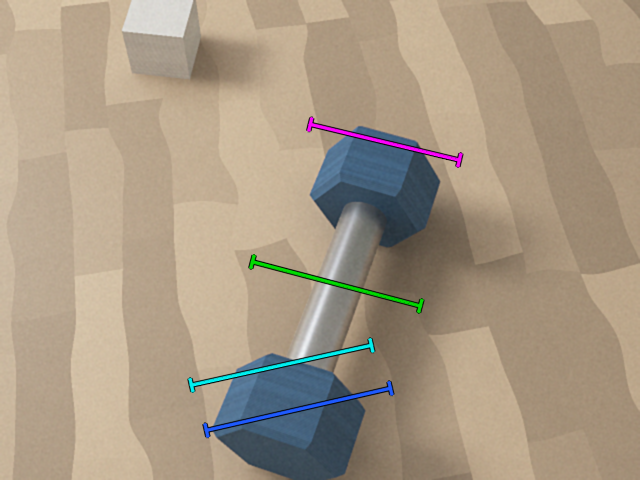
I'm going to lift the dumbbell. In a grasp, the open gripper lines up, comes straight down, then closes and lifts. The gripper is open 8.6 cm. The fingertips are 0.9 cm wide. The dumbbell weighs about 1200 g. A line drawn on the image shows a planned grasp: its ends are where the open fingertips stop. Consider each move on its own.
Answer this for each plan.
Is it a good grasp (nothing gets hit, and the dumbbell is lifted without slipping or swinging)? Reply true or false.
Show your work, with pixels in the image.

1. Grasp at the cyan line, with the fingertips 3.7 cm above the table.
Open fingertips: (191, 385) and (371, 345)
Way in: clear.
The fingers overlap it by 1.9 cm from their tips.
They meet a corner or a slope.
That's too steep for friction to hold.
Answer: false

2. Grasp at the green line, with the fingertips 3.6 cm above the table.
Open fingertips: (252, 261) and (420, 305)
Way in: clear.
The fingers overlap it by 0.4 cm from their tips.
They meet a corner or a slope.
That's too steep for friction to hold.
Answer: false
